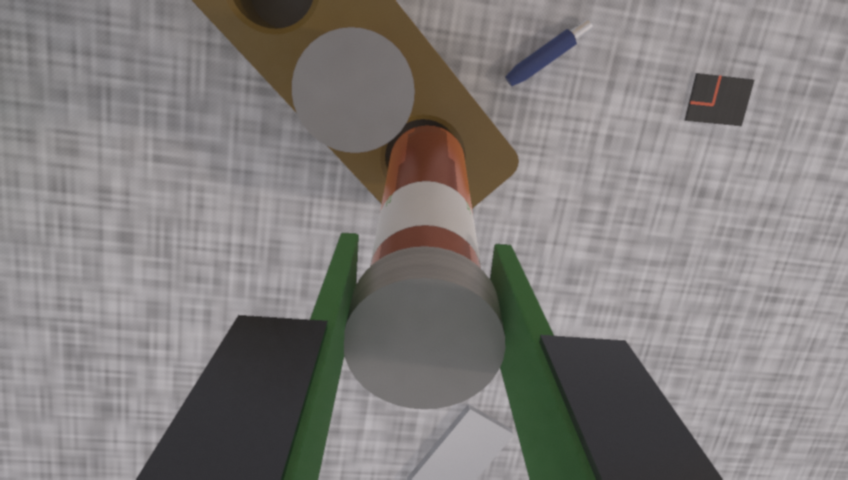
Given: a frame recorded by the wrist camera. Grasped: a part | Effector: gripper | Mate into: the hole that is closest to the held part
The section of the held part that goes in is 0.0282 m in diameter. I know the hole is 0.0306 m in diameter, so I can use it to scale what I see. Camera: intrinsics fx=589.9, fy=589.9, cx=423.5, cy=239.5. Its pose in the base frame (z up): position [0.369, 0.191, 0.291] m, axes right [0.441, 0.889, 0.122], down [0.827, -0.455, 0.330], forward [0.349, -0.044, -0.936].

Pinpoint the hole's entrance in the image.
(423, 158)

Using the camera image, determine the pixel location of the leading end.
(427, 160)

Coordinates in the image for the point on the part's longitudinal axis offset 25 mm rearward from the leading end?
(426, 185)

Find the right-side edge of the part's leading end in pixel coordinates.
(460, 161)

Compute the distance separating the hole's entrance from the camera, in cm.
24.0 cm

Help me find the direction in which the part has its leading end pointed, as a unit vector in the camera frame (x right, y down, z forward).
[0.01, -0.46, 0.89]

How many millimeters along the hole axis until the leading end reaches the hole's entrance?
Can't tell exactly from nearly end-on: roughly 2 to 27 mm. A look from the side would help.

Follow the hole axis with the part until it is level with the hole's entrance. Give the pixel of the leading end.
(423, 154)

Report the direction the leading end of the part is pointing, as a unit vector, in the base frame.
[-0.06, 0.18, -0.98]

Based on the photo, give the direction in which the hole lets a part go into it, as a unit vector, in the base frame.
[0.00, 0.00, -1.00]

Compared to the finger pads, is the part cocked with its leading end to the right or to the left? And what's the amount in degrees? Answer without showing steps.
right, 1.0°

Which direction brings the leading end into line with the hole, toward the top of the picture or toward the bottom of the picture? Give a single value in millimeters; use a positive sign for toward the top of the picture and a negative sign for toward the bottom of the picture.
-1.4

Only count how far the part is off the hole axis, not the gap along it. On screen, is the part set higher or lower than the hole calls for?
higher

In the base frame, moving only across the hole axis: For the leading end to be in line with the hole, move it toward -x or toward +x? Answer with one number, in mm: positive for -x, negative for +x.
-1.2

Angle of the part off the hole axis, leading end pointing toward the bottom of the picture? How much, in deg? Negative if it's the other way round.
-7.7

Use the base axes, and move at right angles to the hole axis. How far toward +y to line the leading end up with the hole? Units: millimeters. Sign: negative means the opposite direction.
-0.7

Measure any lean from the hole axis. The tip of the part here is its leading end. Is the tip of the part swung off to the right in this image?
Yes.
